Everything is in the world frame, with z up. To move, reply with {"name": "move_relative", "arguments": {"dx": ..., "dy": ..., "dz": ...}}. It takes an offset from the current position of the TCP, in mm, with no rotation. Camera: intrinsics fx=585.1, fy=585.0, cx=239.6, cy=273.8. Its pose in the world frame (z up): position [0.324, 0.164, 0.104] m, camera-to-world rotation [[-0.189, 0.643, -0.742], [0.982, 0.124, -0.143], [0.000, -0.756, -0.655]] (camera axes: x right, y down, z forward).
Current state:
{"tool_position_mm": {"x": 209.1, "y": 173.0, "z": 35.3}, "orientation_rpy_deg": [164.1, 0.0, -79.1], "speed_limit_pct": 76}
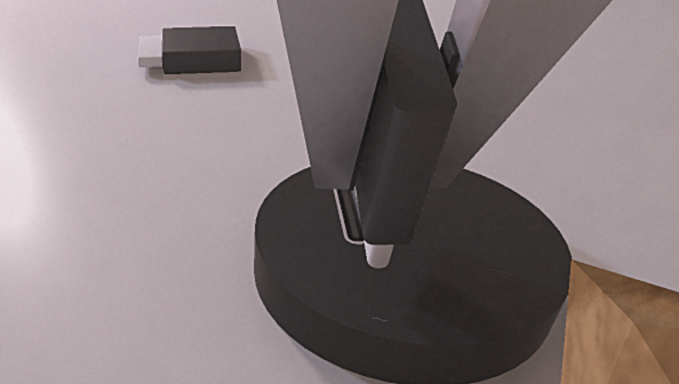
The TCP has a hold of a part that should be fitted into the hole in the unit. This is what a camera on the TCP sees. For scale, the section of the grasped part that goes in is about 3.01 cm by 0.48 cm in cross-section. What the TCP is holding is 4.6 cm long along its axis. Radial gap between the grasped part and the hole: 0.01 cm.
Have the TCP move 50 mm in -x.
{"name": "move_relative", "arguments": {"dx": -50.0, "dy": 0.0, "dz": 0.0}}
